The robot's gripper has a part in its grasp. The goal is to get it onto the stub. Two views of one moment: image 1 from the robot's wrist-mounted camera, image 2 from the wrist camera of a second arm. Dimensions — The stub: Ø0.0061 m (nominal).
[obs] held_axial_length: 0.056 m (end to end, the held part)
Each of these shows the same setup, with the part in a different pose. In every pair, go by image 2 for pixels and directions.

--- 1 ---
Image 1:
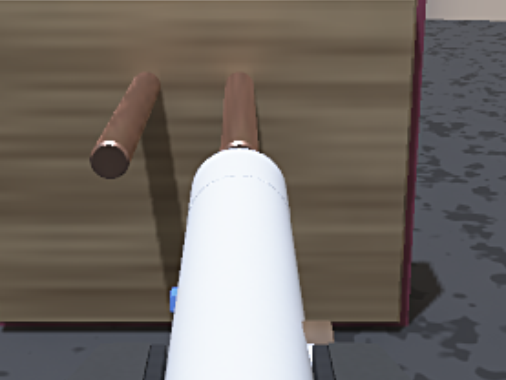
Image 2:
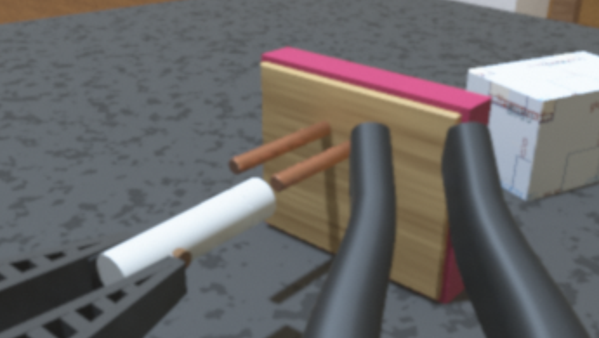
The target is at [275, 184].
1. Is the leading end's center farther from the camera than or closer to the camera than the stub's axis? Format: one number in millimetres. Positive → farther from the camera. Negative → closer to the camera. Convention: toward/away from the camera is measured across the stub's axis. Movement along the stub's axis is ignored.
1.5
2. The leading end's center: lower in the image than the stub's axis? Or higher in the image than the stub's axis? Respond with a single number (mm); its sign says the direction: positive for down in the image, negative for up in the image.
1.9
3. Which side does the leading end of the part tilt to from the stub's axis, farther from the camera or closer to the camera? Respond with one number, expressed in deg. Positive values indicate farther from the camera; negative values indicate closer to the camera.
-1

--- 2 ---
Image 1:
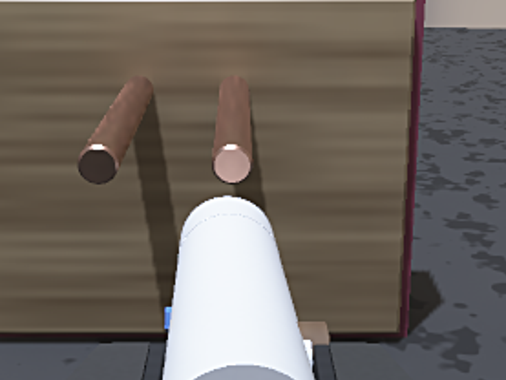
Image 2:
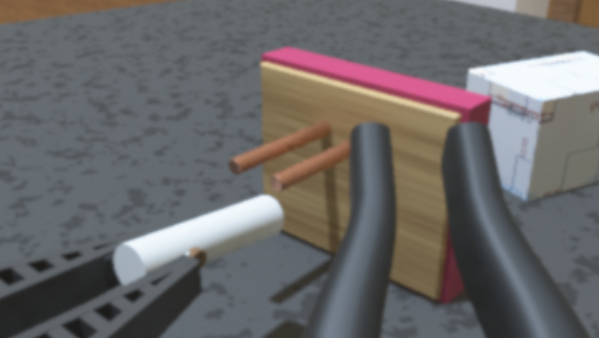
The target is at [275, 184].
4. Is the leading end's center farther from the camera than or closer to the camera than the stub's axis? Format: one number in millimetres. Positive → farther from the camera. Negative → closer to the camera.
7.1
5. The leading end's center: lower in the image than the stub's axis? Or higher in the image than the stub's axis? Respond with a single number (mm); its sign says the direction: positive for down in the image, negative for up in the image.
8.2
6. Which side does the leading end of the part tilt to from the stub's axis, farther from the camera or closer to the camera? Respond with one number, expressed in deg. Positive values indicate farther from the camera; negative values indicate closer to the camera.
6

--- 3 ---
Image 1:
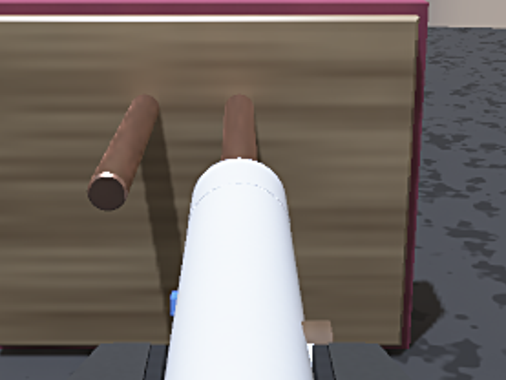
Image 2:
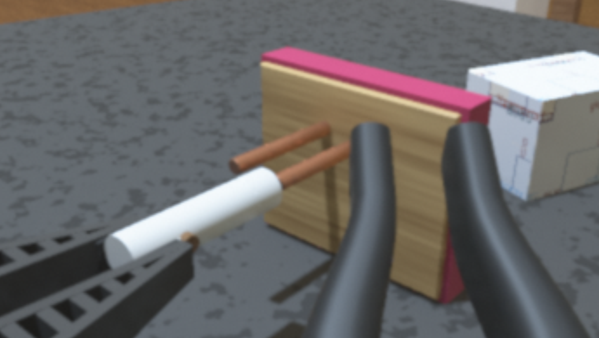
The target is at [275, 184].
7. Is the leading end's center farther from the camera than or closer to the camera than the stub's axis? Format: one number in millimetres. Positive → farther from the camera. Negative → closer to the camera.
0.0
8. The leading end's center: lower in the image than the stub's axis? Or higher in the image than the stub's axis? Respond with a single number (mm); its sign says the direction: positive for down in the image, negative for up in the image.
0.0
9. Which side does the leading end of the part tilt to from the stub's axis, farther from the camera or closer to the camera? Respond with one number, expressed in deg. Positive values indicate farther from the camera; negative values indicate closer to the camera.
0

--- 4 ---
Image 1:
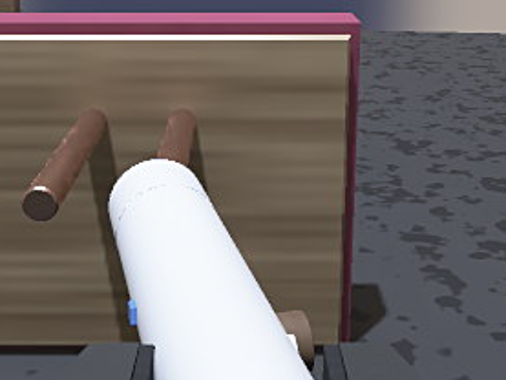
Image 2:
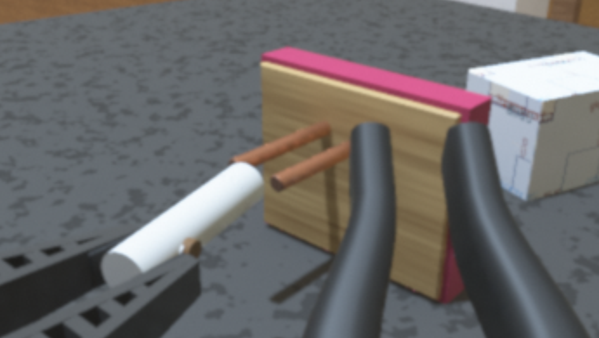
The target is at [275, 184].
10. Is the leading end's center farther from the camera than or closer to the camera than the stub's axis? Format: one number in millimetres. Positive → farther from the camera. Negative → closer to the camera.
-4.0
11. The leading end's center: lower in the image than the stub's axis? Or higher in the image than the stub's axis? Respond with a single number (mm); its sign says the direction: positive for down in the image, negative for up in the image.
-4.3
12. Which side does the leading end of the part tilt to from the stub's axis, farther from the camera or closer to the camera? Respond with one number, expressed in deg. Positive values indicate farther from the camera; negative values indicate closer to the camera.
12

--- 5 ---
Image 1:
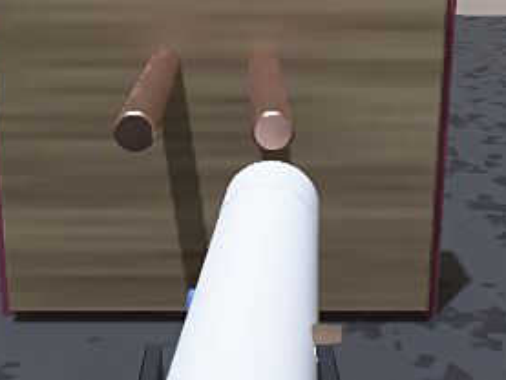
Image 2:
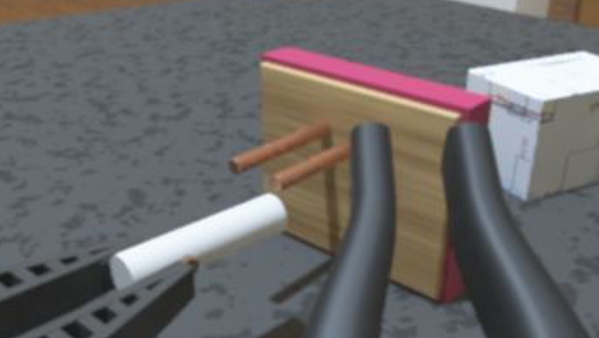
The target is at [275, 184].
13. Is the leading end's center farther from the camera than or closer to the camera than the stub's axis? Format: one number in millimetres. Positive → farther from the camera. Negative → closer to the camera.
6.6
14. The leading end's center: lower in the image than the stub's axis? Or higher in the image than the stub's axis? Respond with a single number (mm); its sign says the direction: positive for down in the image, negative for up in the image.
8.5
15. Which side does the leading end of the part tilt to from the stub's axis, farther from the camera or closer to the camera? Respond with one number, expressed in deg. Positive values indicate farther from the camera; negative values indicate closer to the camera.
-4
